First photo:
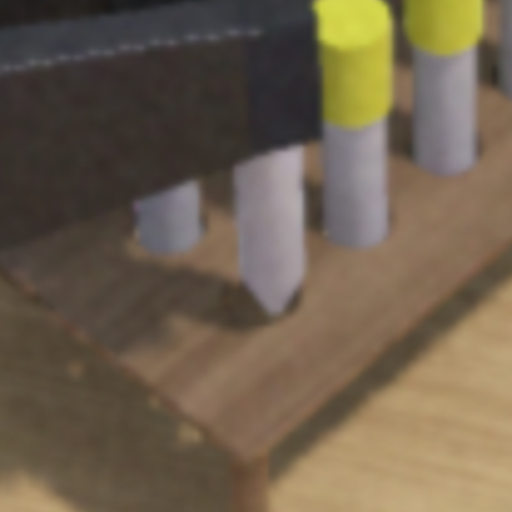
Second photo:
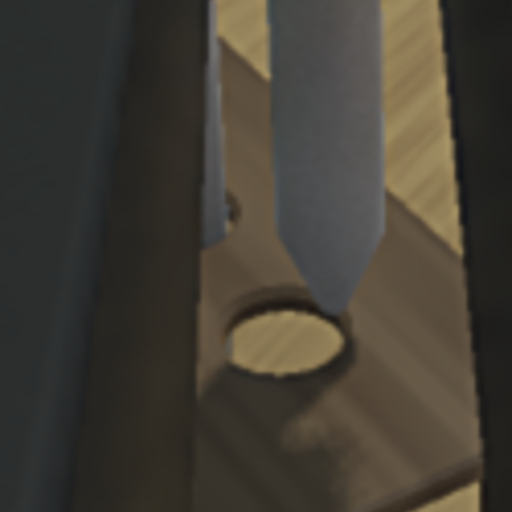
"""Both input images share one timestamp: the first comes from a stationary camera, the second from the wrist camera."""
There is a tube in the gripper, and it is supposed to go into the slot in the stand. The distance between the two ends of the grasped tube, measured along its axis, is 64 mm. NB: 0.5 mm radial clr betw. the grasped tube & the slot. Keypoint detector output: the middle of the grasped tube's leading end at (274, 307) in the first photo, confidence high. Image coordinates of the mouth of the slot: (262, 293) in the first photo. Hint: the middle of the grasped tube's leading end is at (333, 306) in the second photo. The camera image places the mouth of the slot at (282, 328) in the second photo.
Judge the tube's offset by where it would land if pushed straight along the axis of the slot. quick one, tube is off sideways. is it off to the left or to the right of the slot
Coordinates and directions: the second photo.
to the right

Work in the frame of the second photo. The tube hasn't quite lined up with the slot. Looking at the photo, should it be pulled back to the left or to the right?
It should be pulled back to the left.

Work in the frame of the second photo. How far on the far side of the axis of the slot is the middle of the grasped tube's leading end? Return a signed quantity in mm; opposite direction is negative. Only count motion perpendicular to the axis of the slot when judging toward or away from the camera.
0.5

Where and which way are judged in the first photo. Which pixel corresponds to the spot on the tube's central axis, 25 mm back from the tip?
(267, 168)

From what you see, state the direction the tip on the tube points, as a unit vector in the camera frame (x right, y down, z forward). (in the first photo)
[0.05, 0.78, 0.62]

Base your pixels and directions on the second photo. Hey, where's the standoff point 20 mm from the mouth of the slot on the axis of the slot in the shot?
(273, 99)

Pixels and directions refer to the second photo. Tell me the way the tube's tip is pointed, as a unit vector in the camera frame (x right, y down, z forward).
[0.02, 0.92, 0.40]

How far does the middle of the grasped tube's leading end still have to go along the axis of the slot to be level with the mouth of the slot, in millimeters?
1.4 mm

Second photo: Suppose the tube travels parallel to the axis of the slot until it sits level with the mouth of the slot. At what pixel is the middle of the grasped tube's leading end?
(333, 322)

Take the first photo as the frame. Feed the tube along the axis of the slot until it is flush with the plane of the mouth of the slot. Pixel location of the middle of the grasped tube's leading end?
(274, 315)

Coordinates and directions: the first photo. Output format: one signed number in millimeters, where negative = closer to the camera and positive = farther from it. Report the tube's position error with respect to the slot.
-3.6

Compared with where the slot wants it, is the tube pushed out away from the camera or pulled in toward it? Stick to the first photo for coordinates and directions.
Pulled in
